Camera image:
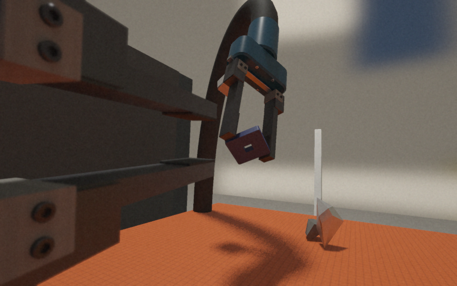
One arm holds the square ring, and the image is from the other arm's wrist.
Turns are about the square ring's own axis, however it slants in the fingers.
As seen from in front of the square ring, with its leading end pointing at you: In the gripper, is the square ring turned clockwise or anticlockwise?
clockwise

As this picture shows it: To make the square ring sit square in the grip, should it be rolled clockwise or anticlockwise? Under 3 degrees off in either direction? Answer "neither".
anticlockwise

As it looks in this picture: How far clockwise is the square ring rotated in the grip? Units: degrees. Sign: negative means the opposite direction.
+25

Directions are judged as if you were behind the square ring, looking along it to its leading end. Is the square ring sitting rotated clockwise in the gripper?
no
